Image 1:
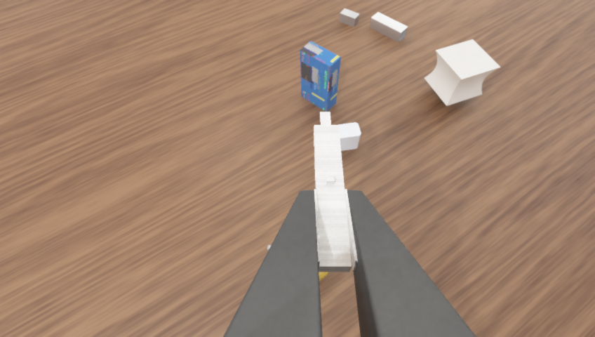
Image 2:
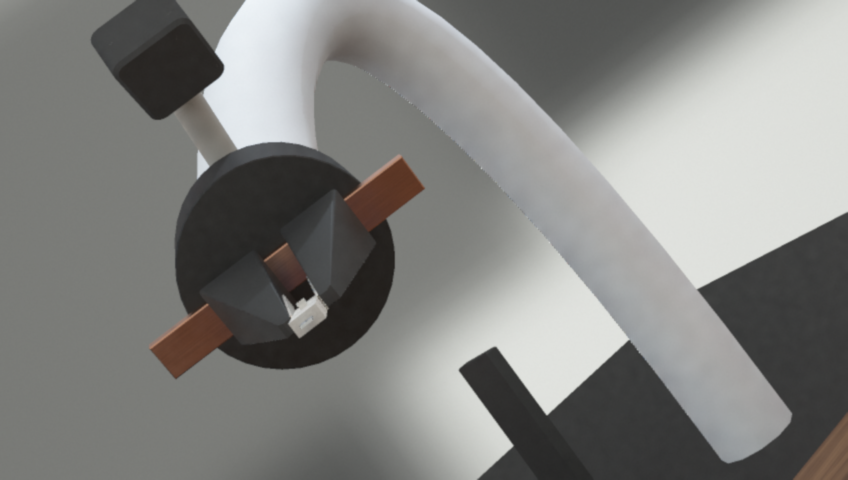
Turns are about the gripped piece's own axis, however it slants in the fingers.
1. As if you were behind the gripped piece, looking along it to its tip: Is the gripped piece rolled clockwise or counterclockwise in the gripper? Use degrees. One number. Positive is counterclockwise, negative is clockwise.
0
